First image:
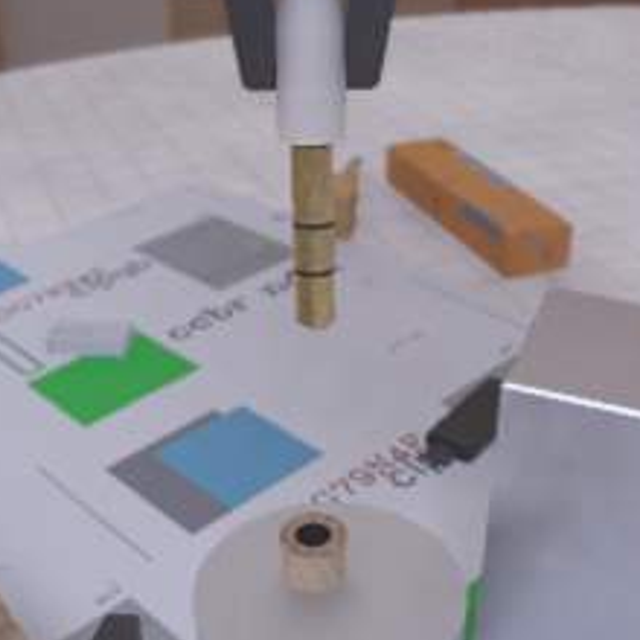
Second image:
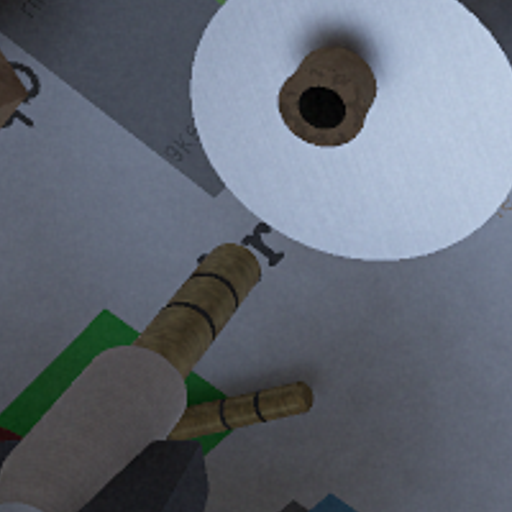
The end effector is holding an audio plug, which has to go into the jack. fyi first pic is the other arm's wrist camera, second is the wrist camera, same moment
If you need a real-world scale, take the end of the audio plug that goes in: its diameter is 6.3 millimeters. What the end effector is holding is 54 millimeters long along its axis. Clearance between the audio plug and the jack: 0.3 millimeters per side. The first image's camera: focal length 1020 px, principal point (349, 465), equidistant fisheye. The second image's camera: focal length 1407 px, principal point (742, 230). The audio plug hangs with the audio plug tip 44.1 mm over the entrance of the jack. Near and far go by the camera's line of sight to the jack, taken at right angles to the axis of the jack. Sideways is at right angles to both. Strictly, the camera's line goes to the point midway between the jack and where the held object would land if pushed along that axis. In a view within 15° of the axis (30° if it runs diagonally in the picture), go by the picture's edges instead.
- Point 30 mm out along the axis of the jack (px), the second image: (261, 207)
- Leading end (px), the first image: (315, 324)
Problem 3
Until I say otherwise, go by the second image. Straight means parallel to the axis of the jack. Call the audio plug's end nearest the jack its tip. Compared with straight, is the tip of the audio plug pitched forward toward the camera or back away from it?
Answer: The tip is pitched back away from the camera.
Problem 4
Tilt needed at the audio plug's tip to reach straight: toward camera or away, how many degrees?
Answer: Toward, 5°
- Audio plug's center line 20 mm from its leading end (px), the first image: (312, 202)
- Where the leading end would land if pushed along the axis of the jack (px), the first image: (319, 535)
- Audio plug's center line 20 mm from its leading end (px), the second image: (173, 343)
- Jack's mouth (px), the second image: (322, 107)
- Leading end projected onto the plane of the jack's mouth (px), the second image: (330, 108)
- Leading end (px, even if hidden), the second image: (236, 264)
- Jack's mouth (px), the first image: (313, 535)
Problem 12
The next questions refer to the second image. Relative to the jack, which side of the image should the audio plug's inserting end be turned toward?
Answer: Left
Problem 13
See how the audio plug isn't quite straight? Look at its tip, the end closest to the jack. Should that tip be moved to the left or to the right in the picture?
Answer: Left
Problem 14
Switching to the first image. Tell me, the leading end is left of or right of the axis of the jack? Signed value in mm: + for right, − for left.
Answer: 1.2
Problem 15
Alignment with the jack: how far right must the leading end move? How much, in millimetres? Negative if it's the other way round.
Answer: -1.2
